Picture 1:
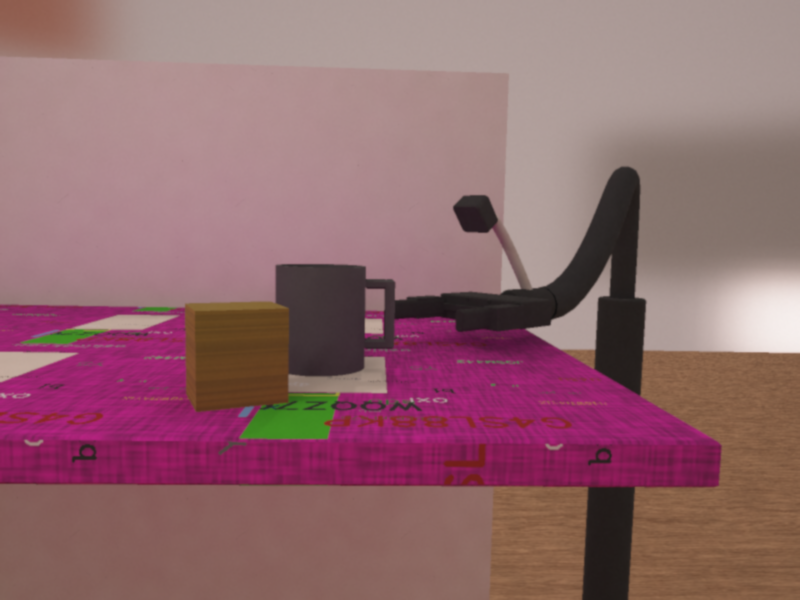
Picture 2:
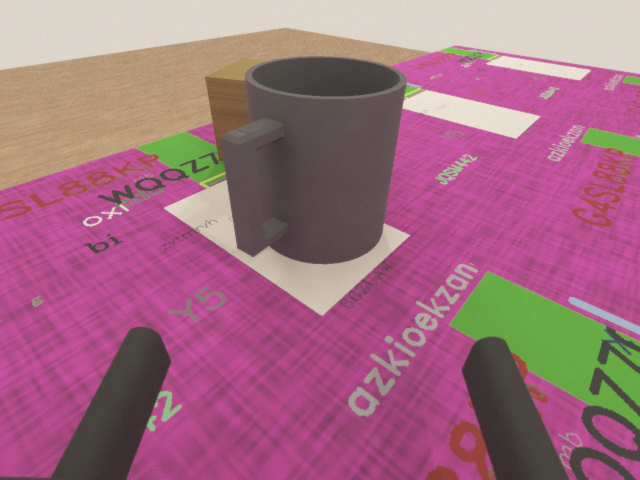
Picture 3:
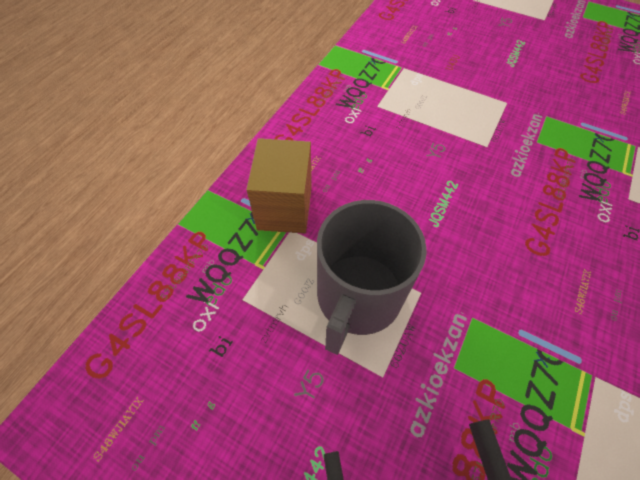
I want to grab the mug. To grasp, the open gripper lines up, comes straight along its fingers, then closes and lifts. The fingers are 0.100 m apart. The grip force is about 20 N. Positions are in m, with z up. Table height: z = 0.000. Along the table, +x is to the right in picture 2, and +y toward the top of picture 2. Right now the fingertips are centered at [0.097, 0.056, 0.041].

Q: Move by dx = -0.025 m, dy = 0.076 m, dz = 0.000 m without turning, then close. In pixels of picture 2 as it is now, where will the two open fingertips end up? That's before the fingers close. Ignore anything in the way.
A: [167, 215] and [368, 221]

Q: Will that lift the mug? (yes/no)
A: no

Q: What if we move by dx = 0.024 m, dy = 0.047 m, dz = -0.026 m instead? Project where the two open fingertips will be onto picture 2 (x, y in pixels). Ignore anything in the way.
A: [263, 297] and [471, 303]

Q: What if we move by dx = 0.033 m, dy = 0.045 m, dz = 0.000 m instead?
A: [277, 260] and [508, 266]

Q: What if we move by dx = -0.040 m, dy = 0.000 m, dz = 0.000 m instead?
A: [45, 347] and [345, 355]

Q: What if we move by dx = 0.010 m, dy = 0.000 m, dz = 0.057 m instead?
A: [149, 202] and [574, 214]

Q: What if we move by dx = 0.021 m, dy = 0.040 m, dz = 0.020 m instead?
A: [244, 230] and [502, 237]

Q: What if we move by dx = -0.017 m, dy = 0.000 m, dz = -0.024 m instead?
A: [136, 385] and [403, 393]

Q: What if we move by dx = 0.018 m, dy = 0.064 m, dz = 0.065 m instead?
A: [231, 90] and [508, 98]
